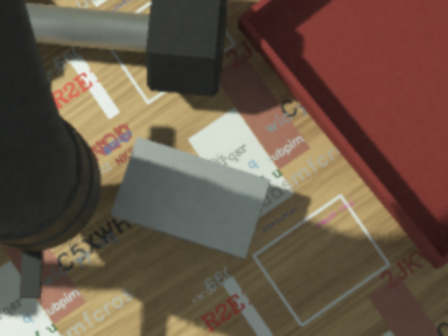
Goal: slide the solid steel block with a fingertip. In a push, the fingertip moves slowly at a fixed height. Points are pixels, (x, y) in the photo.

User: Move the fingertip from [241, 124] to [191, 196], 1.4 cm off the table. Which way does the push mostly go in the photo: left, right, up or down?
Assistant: down

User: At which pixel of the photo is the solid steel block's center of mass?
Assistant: [191, 199]

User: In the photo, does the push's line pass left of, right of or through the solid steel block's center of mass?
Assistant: Through it

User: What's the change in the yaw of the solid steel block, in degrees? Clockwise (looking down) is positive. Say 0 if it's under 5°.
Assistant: 0
